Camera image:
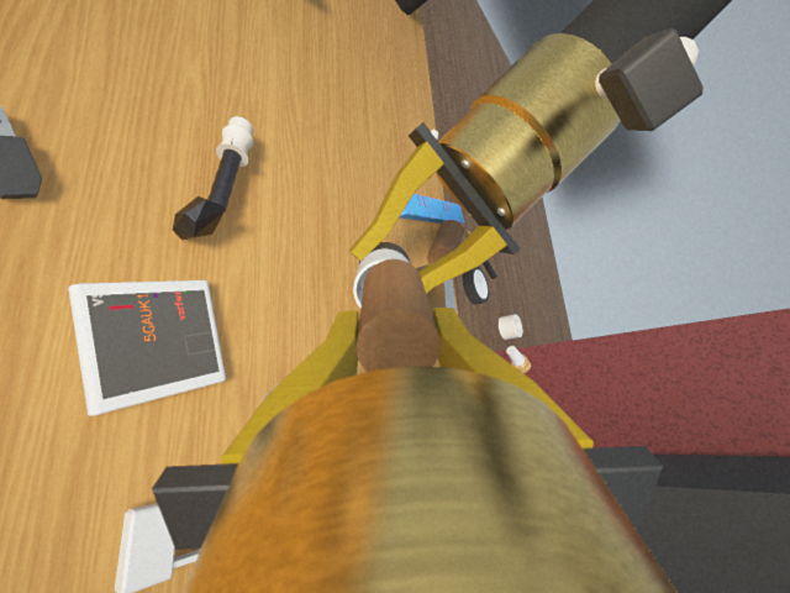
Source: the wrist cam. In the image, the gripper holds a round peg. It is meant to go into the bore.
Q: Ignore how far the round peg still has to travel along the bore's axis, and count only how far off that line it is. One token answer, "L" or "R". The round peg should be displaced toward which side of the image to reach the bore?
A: L
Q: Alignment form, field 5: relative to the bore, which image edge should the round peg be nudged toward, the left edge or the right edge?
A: Left edge
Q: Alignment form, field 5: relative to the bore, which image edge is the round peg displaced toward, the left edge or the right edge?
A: Right edge
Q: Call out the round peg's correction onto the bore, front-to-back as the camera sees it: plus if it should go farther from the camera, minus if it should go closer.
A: +5.0 mm
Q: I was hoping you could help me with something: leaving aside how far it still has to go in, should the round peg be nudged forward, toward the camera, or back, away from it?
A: back
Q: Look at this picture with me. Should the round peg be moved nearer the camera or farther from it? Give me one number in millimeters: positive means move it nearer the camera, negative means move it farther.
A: -5.0 mm
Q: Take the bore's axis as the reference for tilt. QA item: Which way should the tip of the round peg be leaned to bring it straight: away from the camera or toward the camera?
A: The tip should be leaned 3° away from the camera.
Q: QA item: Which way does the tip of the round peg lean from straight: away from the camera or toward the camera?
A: The tip leans 3° toward the camera.
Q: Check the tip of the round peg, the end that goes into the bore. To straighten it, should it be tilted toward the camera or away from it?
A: Away from it
